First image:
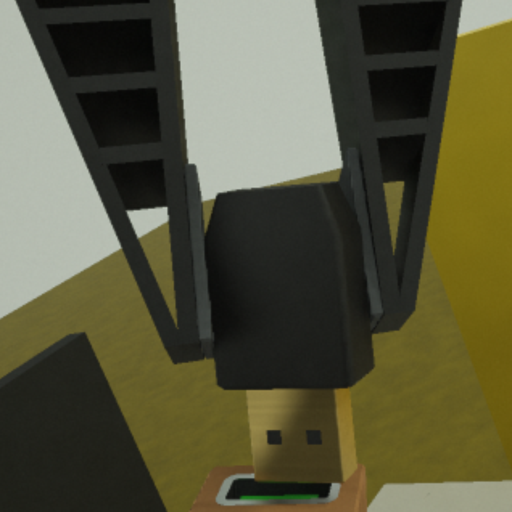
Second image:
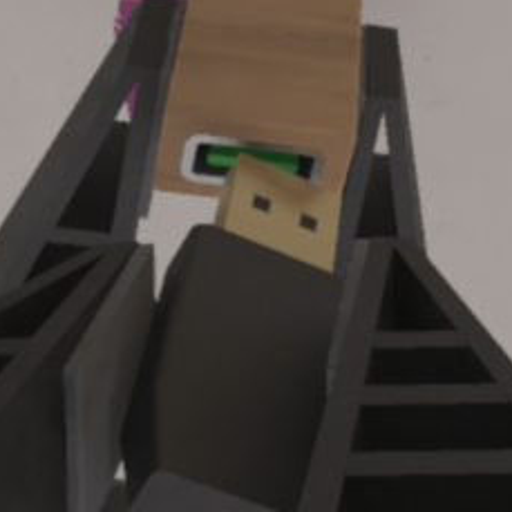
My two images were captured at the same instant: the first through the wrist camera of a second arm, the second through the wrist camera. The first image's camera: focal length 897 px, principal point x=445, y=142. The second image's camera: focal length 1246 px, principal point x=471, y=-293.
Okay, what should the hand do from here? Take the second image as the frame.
Swing the held part's rear end 4 degrees right and 7 degrees away from the camera, pivoting on its tip. Roll it 15 degrees counterclockwise, as seen from its rear end. Move the held part 3.4 mm left and 0.8 mm toward the camera. Then slide it straight in.

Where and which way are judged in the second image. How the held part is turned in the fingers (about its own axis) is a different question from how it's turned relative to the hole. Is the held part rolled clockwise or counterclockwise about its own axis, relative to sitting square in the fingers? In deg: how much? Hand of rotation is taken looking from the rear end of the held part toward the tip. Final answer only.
clockwise, 30 degrees
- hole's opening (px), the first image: x=280, y=488
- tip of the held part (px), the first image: x=306, y=476
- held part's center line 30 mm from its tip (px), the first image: x=282, y=235
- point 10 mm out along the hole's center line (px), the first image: x=276, y=412
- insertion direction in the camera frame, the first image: [0.02, 0.99, 0.14]
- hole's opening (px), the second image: x=253, y=164
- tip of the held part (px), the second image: x=283, y=186
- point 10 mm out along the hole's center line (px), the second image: x=243, y=246
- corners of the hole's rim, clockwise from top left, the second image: x=196, y=141, x=316, y=155, x=307, y=187, x=190, y=173
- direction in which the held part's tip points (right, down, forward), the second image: [0.00, -0.38, 0.92]
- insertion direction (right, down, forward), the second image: [-0.05, -0.51, 0.86]
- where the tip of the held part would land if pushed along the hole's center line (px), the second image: x=284, y=172
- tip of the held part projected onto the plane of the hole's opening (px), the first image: x=307, y=490

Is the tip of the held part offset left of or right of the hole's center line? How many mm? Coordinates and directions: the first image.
right, 3.3 mm

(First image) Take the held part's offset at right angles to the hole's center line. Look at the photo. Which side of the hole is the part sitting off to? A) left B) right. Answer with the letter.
B
